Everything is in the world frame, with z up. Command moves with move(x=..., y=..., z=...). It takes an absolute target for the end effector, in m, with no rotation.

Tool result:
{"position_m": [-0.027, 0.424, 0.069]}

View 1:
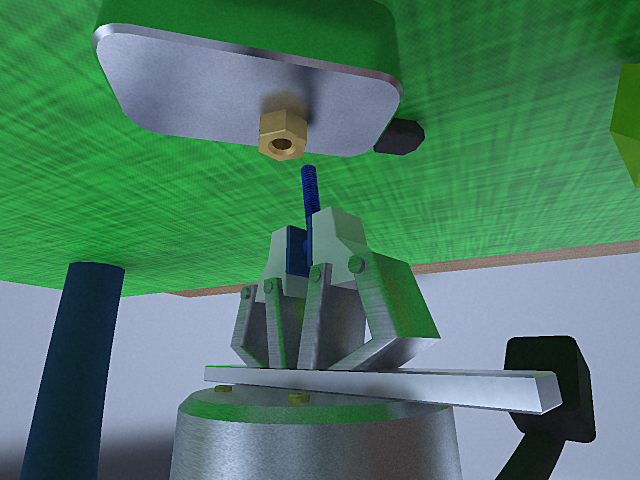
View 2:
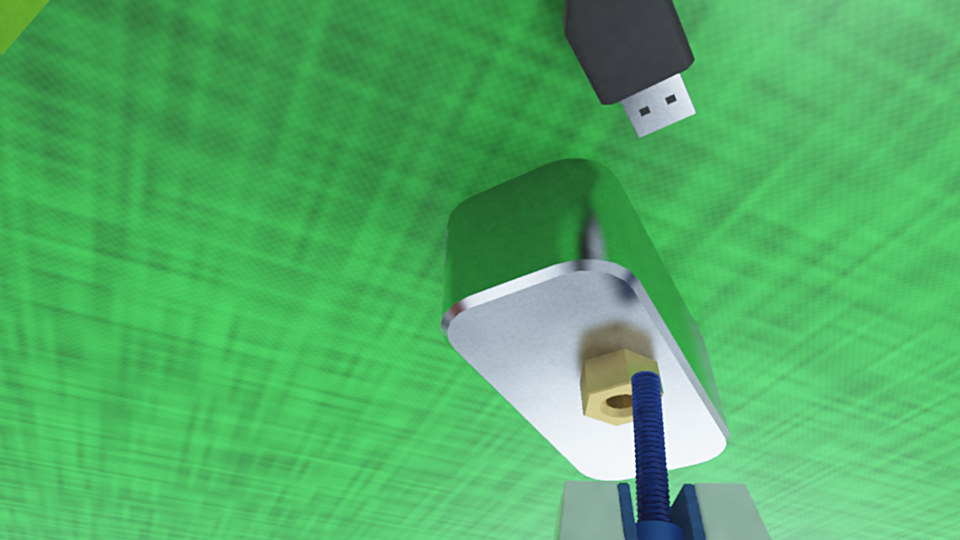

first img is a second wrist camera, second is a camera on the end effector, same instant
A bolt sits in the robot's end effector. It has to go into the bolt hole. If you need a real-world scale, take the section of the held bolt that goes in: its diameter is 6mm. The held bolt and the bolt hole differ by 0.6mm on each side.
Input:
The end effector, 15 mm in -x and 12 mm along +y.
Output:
move(x=-0.042, y=0.436, z=0.069)
